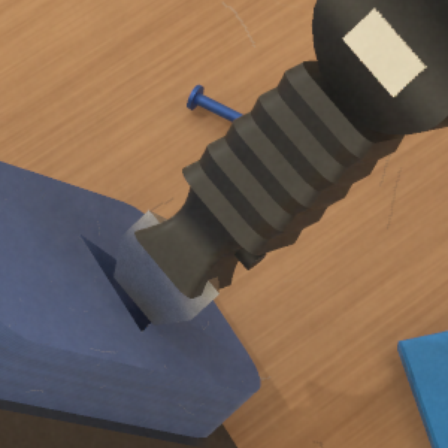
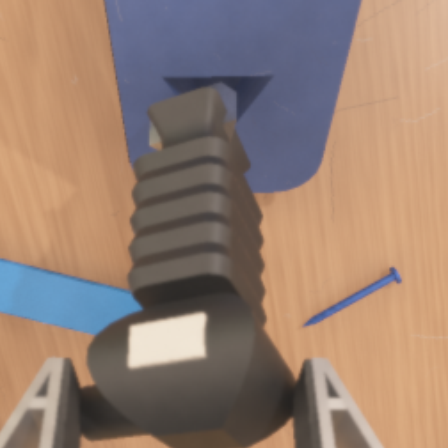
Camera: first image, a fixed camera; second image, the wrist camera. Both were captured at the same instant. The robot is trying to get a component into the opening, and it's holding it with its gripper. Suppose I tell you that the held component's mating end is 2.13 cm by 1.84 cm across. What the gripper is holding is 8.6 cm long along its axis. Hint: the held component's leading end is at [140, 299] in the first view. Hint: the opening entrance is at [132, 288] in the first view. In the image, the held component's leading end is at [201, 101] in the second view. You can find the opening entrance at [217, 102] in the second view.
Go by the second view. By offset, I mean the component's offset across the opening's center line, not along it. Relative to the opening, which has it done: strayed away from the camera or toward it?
toward

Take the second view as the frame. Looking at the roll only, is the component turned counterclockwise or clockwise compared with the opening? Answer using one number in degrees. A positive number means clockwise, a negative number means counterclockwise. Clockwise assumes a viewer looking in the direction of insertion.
-20.9

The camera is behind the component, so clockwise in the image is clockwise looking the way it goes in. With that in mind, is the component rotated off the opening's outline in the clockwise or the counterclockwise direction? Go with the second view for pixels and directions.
It's rotated off in the counterclockwise direction.

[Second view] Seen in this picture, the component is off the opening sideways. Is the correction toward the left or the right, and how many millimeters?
Toward the right, 3.8 mm

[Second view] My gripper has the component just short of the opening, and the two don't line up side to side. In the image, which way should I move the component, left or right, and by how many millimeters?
Right, 3.8 mm

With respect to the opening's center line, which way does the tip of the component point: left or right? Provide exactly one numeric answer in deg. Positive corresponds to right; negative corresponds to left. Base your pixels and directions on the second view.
+0.7

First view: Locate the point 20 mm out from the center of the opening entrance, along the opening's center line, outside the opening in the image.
[201, 221]

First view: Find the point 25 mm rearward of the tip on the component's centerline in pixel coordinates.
[229, 216]

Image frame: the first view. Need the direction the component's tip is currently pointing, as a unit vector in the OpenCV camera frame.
[-0.69, 0.64, 0.34]

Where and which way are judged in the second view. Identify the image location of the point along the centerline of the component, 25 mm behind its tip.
[201, 184]

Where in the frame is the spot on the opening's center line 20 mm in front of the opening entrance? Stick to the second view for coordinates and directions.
[218, 166]

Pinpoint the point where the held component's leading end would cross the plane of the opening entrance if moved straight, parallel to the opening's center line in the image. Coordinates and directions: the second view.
[201, 98]

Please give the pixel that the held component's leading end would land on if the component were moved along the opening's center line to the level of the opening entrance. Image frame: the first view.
[137, 301]
